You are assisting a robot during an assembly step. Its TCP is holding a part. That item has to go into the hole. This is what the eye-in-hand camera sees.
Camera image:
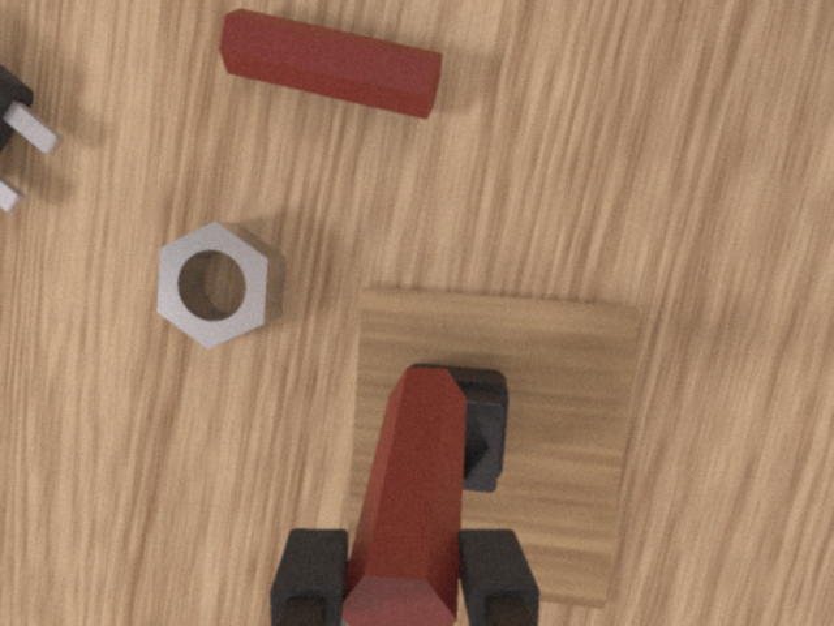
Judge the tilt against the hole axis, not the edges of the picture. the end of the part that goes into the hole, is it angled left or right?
left

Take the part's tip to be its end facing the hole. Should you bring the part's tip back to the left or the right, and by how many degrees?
The right, 4°

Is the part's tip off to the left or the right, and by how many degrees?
The left, 4°

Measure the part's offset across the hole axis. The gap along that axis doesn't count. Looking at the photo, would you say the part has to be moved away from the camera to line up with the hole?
Yes

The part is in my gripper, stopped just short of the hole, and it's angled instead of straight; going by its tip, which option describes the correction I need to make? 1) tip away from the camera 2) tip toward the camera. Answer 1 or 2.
1

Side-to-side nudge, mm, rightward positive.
7.5 mm

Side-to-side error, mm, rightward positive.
-7.5 mm

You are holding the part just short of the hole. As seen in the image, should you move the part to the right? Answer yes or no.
Yes

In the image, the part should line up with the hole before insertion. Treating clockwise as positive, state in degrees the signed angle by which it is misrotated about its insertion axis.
-3°

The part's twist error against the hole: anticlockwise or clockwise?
The twist error is anticlockwise.
